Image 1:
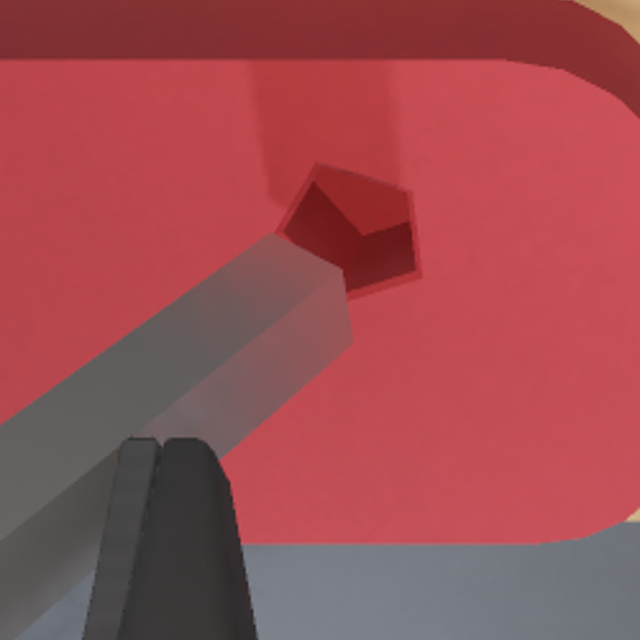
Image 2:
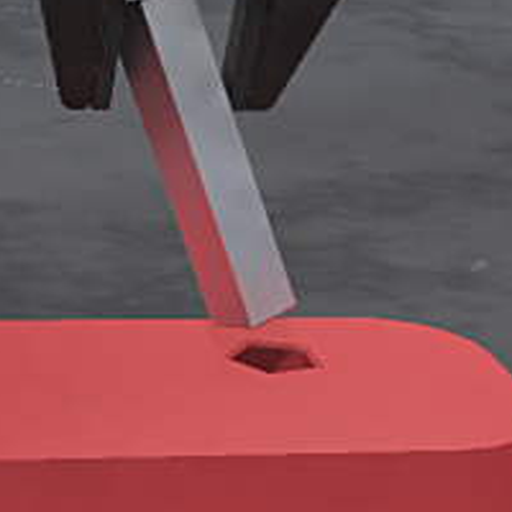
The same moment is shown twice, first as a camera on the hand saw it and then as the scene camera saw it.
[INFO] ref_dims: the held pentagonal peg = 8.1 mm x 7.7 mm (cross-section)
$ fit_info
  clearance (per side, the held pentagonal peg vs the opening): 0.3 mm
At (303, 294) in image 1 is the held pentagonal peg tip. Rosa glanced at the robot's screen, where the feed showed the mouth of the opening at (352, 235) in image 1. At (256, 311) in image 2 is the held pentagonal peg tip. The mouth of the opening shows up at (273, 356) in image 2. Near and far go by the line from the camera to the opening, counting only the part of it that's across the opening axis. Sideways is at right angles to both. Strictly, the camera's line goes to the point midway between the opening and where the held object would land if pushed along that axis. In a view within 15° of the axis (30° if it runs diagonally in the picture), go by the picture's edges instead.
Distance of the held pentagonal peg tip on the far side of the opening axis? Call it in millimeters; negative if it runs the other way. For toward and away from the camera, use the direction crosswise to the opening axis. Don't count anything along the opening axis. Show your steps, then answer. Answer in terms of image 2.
Image 2: tip at (256, 311), opening at (273, 356)
Image 1: tip at (303, 294), opening at (352, 235)
Let g be the gap along the axis, d the offset away from image 2's camera, and s the offset to the right in image 2
s ≈ -2.0 mm
In image 2 it looks 4.1 mm out along the axis: 0.94 g + 0.33 d = 4.1
In image 1 it looks 4.6 mm out along the axis: 0.46 g - 0.87 d - 0.17 s = 4.6
Solving: g = 5.1 mm, d = -2.2 mm
Answer: -2.2

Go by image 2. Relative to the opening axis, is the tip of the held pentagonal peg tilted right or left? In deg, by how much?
right, 21°

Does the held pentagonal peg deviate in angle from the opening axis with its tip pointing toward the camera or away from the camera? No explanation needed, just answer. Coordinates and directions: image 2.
away

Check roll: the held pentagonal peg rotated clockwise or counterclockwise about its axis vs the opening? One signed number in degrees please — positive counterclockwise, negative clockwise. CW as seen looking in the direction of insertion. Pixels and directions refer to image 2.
0
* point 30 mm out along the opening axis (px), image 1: (248, 506)
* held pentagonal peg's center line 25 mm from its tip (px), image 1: (22, 515)
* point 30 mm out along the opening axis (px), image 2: (298, 46)
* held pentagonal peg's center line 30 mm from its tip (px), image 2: (156, 17)
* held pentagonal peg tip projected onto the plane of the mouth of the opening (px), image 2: (252, 362)
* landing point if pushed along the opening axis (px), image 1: (318, 258)
